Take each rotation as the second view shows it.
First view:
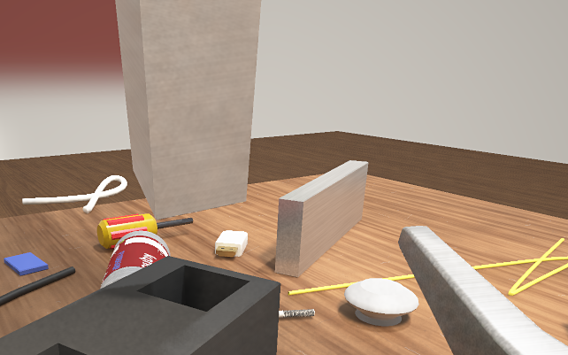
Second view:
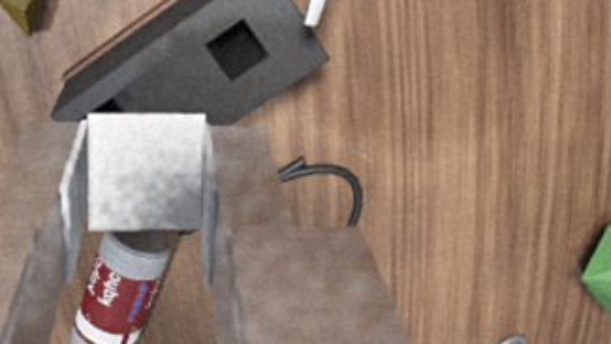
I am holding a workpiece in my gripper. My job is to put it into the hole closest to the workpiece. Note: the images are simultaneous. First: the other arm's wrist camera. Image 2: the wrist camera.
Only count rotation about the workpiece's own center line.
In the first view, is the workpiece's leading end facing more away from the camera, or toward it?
Away

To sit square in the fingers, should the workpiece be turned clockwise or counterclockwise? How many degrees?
1 degree clockwise
